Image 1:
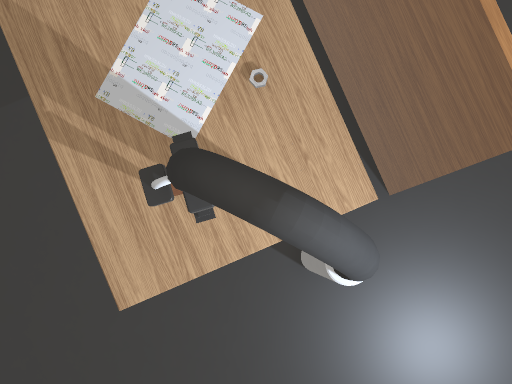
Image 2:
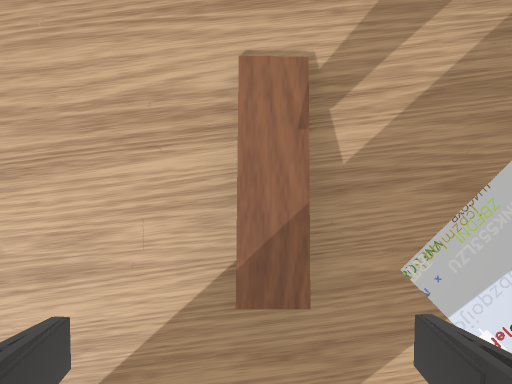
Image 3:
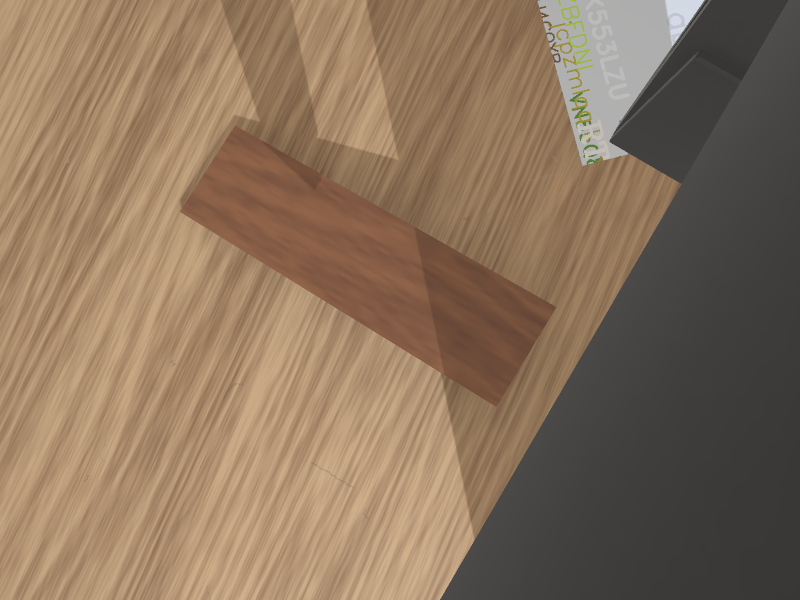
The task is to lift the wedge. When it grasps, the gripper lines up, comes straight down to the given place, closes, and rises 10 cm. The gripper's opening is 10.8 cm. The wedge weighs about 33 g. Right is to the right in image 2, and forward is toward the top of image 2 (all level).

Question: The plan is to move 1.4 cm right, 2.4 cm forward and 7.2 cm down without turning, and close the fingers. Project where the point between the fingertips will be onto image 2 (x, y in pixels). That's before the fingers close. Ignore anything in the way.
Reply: (274, 230)

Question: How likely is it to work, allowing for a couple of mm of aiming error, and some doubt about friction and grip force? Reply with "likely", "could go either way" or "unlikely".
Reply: likely

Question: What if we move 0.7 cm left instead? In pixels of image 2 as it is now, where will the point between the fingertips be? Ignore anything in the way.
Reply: (221, 342)

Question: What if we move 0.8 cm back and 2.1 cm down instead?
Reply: (243, 340)

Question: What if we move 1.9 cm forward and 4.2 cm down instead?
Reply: (243, 256)

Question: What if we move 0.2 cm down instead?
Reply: (243, 338)
